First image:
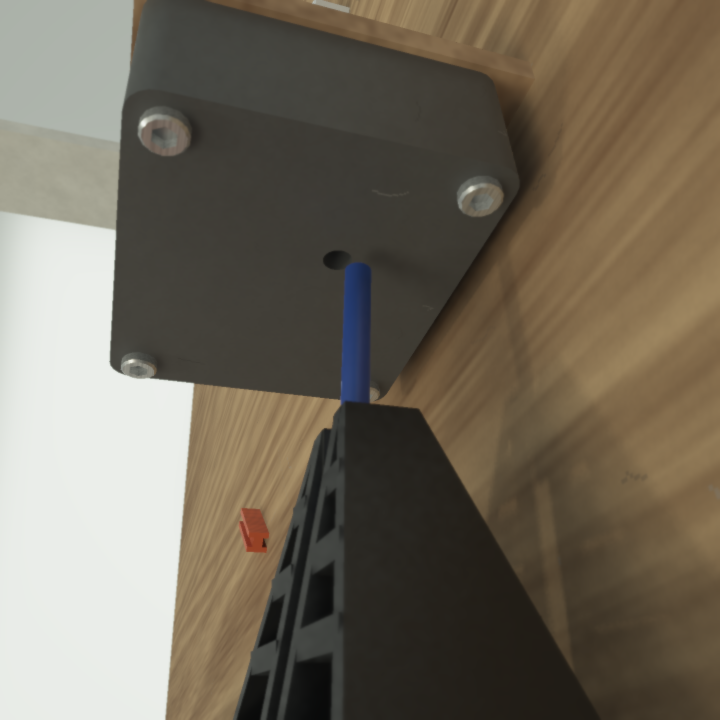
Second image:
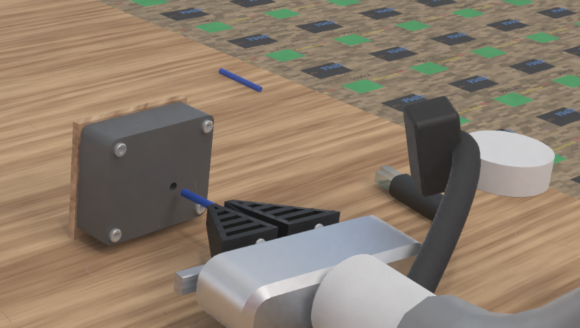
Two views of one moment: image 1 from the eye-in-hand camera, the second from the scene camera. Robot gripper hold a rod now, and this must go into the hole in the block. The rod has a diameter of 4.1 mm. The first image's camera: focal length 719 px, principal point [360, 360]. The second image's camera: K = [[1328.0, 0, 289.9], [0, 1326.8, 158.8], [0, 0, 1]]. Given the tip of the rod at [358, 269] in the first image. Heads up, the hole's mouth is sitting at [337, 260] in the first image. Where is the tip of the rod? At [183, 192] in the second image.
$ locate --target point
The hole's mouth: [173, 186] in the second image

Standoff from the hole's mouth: 4.2 mm

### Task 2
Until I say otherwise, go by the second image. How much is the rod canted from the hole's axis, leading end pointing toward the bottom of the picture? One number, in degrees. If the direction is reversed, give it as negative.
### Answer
1.0
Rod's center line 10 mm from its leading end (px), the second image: [196, 198]
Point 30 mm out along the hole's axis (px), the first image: [345, 423]

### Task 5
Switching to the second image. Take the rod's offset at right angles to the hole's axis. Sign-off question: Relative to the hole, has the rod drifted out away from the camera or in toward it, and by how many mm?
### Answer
Out away from the camera, 3.9 mm

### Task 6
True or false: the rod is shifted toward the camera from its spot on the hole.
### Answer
False
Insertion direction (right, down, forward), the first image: [-0.06, -0.83, 0.56]

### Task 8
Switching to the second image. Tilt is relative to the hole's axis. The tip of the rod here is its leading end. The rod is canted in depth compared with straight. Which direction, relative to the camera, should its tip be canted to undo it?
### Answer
Toward the camera

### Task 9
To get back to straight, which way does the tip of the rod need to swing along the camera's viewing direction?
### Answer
Toward the camera
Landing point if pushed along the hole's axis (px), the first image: [356, 249]
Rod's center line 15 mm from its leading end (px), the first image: [356, 351]
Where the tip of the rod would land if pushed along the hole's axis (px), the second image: [177, 189]
